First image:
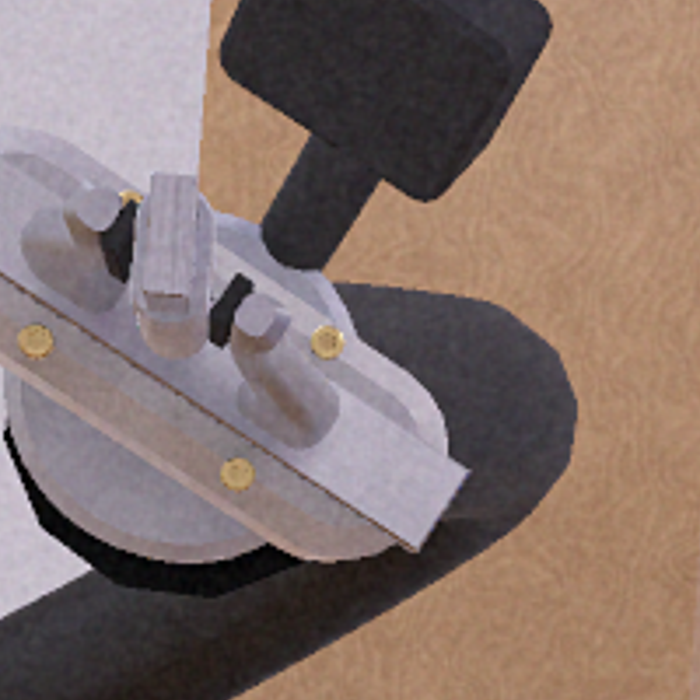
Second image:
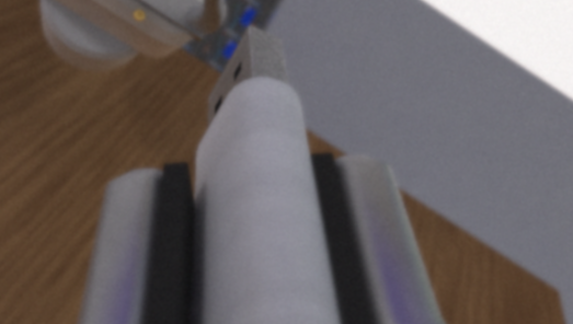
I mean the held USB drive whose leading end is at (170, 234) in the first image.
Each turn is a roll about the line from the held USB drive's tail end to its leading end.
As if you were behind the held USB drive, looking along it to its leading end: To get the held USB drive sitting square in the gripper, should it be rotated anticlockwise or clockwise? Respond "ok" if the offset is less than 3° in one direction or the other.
anticlockwise
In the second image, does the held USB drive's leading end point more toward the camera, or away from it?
away
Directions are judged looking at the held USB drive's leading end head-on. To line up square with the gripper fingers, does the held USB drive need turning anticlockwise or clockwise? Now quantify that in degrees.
29.3° clockwise
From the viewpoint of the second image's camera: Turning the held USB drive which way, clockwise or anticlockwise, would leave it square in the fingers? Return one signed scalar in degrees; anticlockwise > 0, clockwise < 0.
29.3
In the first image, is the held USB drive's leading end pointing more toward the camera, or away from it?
toward
